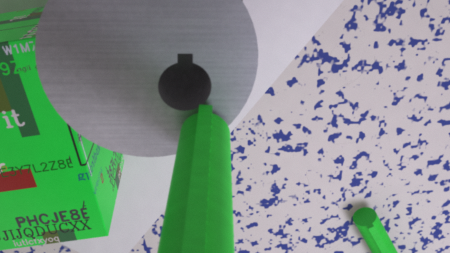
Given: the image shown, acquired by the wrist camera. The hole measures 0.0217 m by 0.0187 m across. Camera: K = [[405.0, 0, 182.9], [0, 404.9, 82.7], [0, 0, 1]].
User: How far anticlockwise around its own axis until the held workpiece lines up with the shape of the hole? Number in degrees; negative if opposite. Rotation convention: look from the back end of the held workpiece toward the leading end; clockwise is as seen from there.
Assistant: -1

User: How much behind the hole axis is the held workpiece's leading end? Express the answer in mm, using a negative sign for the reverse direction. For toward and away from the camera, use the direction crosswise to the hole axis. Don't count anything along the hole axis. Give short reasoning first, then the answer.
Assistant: Leading end at [205, 134], hole at [184, 86]
Gap along the axis ≈ 1.1 mm
Pushed straight in, it lands at [204, 133]
Its miss has a component of 47.5 px away from the viewer
Scale that way ≈ 2.47 px/mm
Offset = 47.5 / 2.47 = 19.2 mm
Answer: 19.2

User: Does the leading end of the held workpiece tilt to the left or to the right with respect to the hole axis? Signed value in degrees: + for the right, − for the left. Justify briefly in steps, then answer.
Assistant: Leading end at [205, 134]
50 mm back along its center line: [197, 233]
If it were straight, that would be at [217, 236]
The difference has a component of 19.5 px to the left
At about 3.95 px/mm, that's 19.5 / 3.95 = 4.9 mm
Its back end leans asin(4.9 / 50) = 6° that way, so its leading end points to the right
Answer: 6

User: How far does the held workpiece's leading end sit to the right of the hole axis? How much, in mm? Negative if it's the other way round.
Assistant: 5.9
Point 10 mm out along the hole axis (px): [185, 99]
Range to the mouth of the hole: 14.2 cm
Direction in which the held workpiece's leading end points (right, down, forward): [0.09, -0.39, 0.92]
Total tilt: 6 deg
